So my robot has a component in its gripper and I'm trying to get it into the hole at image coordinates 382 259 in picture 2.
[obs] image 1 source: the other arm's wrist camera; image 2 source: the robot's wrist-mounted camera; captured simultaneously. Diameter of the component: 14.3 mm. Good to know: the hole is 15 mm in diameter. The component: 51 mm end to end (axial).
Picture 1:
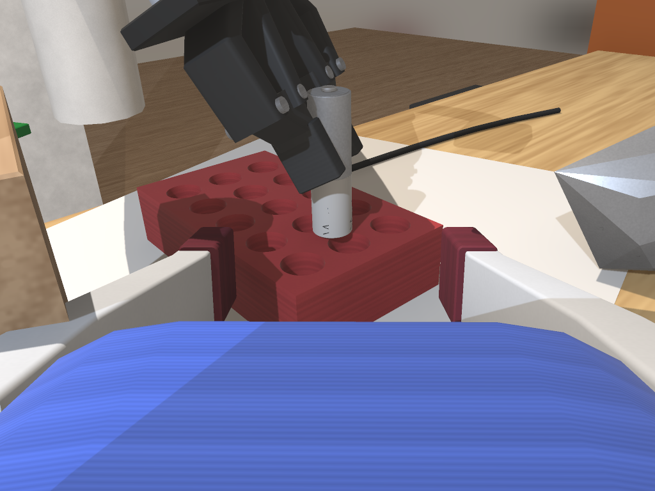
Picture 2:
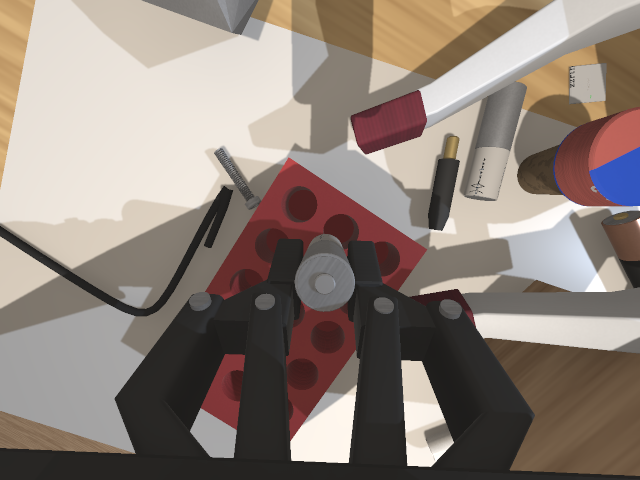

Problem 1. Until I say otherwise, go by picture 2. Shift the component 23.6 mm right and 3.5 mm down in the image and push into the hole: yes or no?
Yes. It's already straight, so go ahead.
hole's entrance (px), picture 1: (302, 263)
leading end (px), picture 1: (332, 229)
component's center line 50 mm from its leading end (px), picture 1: (328, 90)
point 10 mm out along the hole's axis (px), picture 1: (301, 236)
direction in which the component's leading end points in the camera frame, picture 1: [0.03, 0.87, 0.48]
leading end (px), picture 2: (325, 250)
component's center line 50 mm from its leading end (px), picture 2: (324, 283)
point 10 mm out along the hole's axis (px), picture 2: (387, 263)
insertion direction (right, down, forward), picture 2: [0.02, -0.11, 0.99]
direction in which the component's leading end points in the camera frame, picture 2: [0.02, -0.11, 0.99]
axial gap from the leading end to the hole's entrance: 1.0 mm
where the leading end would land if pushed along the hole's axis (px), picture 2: (325, 250)
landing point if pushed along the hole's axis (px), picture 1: (332, 232)
